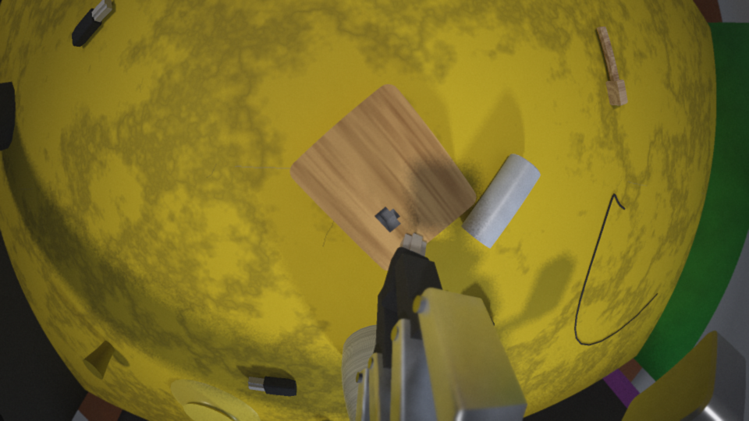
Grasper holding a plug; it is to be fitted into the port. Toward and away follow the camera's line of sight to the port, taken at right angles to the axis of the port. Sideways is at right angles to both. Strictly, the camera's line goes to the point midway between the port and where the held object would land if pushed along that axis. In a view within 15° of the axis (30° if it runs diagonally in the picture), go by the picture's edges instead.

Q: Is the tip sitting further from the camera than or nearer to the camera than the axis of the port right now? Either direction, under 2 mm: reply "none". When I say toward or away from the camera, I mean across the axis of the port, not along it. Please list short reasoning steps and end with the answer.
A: Tip at [413, 242], port at [387, 219]
Gap along the axis ≈ 3.2 mm
Pushed straight in, it lands at [411, 240]
Its miss has a component of 29.0 px further from the camera
Scale that way ≈ 1.78 px/mm
Offset = 29.0 / 1.78 = 16.3 mm
So: Further
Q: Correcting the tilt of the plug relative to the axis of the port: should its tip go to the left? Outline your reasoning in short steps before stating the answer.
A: Tip at [413, 242]
10 mm back along its center line: [411, 254]
If it were straight, that would be at [418, 251]
The difference has a component of 7.5 px to the left
At about 2.11 px/mm, that's 7.5 / 2.11 = 3.6 mm
Its rear end leans asin(3.6 / 10) = 21° that way, so its tip points to the right
So: Yes
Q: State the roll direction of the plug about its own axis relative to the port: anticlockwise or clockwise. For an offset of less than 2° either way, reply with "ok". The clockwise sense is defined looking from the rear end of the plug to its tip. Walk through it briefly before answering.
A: Across its tip, its midline runs from [403, 238] to [423, 247]
Matched to the port, that would run from [406, 234] to [420, 250]
So it's rolled about 29° anticlockwise
So: Anticlockwise
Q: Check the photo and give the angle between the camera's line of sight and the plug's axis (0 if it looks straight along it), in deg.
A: 34°
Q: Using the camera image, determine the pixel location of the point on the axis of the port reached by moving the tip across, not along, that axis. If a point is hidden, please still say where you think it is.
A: [388, 222]
